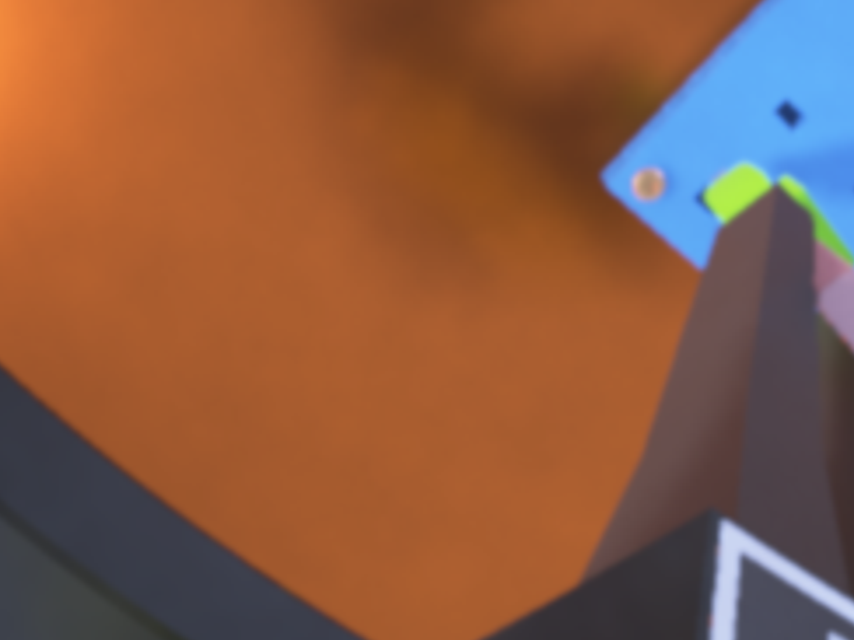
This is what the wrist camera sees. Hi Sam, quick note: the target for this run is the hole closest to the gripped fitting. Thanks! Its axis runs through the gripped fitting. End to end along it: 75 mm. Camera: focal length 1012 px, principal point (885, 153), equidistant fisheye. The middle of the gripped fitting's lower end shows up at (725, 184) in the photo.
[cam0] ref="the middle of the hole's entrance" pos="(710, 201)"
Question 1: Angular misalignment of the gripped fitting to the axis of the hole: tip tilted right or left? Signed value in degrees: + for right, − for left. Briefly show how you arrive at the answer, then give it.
Tip at (725, 184)
50 mm back along its center line: (802, 260)
If it were straight, that would be at (807, 269)
The difference has a component of 4.5 px left
At about 7.35 px/mm, that's 4.5 / 7.35 = 0.6 mm
Its rear end leans asin(0.6 / 50) = 1° that way, so its tip points right
So: 1
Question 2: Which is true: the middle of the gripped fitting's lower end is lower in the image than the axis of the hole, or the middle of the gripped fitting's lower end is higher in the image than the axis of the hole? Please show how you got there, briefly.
Tip at (725, 184), hole at (710, 201)
Gap along the axis ≈ 10.2 mm
Pushed straight in, it lands at (713, 172)
Its miss has a component of 28.5 px toward the top of the picture
Scale that way ≈ 5.19 px/mm
Offset = 28.5 / 5.19 = 5.5 mm
So: Higher
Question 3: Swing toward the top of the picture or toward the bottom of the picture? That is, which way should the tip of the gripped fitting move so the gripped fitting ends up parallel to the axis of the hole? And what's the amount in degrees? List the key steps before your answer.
Tip at (725, 184)
50 mm back along its center line: (802, 260)
If it were straight, that would be at (807, 269)
The difference has a component of 9.3 px toward the top of the picture
At about 7.23 px/mm, that's 9.3 / 7.23 = 1.3 mm
Its rear end leans asin(1.3 / 50) = 1° that way, so its tip points toward the bottom of the picture
So: 1 degree up
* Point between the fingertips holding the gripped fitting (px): (815, 261)
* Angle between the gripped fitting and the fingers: 26 degrees
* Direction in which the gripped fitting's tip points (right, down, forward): [-0.35, -0.17, 0.92]
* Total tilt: 2 degrees
